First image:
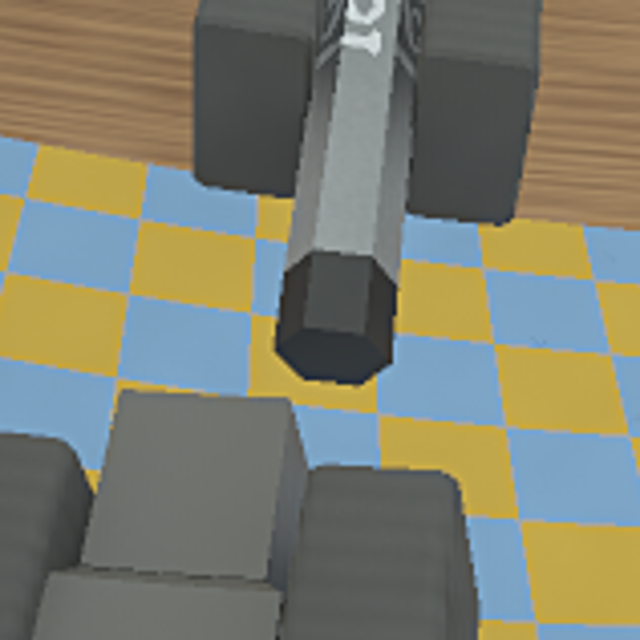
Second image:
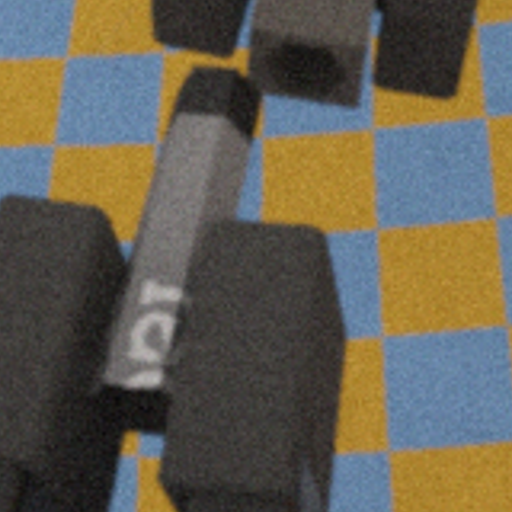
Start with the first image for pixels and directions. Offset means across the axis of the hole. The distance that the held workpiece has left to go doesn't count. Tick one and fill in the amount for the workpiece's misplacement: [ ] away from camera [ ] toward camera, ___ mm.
Toward camera, 3.6 mm

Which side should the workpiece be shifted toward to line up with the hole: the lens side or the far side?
the far side

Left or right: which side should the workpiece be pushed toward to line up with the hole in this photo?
left

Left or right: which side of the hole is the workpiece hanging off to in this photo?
right

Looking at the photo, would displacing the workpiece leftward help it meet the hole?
Yes

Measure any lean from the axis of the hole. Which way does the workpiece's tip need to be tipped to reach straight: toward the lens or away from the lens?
Toward the lens, by 6°.
